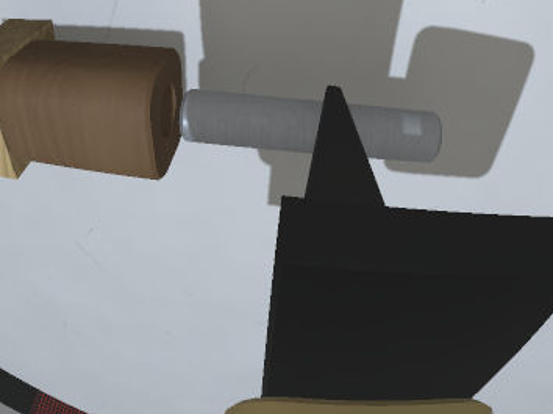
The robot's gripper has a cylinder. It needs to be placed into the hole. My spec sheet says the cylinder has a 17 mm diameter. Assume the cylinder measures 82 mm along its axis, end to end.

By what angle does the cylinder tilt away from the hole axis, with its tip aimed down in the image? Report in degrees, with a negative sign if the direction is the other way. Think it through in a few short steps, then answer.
Tip at x=185, y=114
50 mm back along its center line: x=338, y=129
If it were straight, that would be at x=338, y=129
The difference has a component of 0.0 px up in the image
At about 3.12 px/mm, that's 0.0 / 3.12 = 0.0 mm
Its tail end leans asin(0.0 / 50) = 0° that way
Answer: 0
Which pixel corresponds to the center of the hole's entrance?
x=168, y=110
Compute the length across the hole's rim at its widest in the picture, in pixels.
54 px
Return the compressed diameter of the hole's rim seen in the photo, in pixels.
15 px
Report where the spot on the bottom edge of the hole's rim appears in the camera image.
x=165, y=137
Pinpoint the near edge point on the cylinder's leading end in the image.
x=179, y=114
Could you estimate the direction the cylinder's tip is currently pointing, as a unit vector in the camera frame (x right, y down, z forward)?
[-0.99, -0.09, -0.08]
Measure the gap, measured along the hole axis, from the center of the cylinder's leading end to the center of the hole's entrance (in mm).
6.0 mm
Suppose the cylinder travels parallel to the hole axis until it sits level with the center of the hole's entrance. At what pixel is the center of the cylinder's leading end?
x=167, y=112
